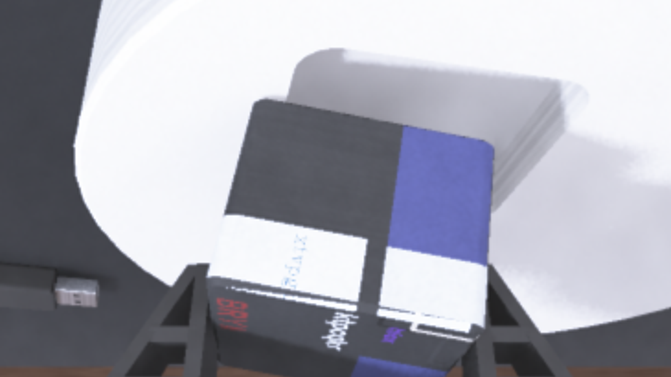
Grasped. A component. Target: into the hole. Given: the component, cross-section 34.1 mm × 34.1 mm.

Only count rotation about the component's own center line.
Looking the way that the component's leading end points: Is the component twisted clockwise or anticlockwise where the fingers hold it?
Clockwise
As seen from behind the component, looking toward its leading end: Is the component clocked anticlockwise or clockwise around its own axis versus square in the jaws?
Clockwise
